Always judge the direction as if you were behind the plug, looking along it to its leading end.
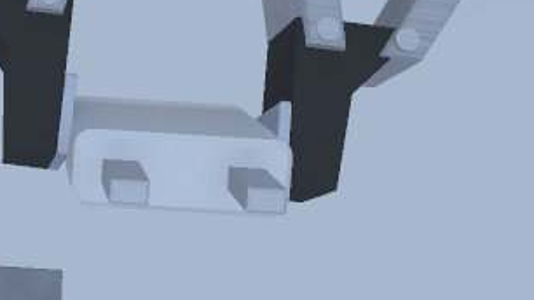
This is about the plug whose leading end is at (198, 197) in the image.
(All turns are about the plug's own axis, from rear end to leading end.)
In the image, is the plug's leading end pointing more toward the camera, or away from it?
toward
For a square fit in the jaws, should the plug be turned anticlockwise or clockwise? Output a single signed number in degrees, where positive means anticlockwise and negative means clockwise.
4
